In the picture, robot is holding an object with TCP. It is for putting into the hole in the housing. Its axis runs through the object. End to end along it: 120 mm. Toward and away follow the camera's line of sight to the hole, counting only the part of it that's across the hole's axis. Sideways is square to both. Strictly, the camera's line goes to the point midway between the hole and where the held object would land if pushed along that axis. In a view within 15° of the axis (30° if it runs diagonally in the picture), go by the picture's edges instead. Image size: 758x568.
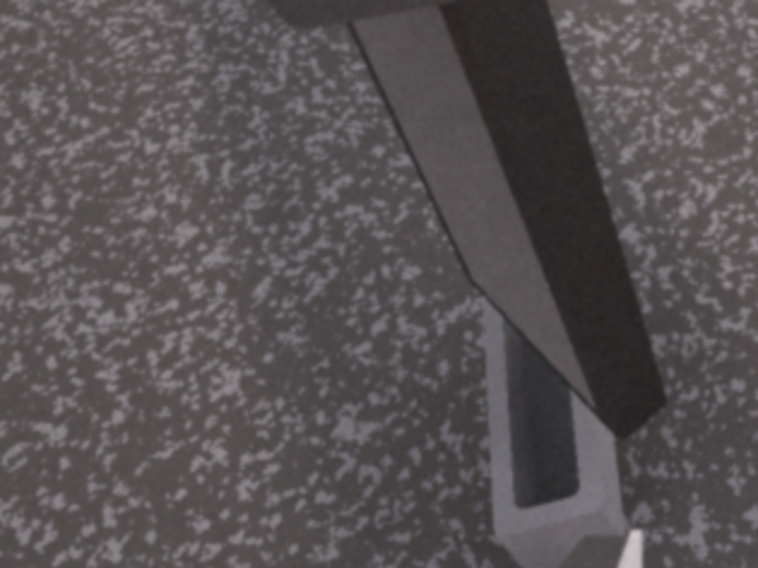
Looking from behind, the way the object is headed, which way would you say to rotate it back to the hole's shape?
Clockwise.

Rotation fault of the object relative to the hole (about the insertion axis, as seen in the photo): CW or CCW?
CCW

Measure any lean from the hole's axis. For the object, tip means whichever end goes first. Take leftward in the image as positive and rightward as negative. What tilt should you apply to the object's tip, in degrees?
-2°

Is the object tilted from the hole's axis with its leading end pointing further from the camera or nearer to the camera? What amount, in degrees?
4° nearer

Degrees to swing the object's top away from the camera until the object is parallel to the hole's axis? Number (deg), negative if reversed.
-4

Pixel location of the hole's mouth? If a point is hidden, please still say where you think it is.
(537, 374)

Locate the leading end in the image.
(563, 338)

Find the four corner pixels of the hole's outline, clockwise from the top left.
(499, 269), (557, 256), (580, 494), (514, 512)

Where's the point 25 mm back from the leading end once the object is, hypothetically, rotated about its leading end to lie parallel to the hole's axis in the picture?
(529, 266)

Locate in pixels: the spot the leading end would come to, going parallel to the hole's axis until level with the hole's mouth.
(576, 366)

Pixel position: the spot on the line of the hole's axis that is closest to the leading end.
(522, 346)
